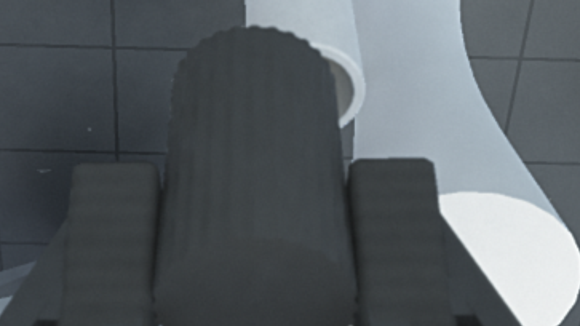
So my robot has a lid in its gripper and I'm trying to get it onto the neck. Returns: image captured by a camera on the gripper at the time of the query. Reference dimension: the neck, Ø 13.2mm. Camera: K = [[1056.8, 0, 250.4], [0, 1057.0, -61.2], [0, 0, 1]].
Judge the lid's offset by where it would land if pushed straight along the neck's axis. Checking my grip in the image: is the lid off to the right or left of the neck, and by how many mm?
Left, 5.7 mm
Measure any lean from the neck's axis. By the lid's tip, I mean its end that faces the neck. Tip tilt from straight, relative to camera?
2.8° toward the camera.
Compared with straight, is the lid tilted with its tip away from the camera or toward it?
It's tilted with its tip toward the camera.
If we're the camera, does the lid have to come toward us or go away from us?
away from us
